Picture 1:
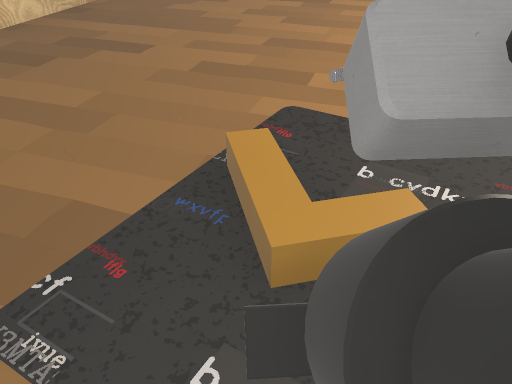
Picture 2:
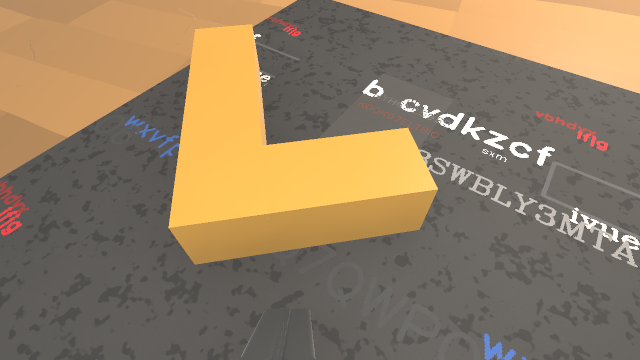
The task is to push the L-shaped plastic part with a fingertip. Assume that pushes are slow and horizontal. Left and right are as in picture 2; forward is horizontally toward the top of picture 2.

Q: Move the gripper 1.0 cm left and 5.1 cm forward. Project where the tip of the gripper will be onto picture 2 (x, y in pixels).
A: (269, 191)

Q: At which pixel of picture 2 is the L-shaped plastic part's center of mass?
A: (260, 140)

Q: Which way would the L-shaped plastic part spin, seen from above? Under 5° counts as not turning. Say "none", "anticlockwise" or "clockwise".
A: none
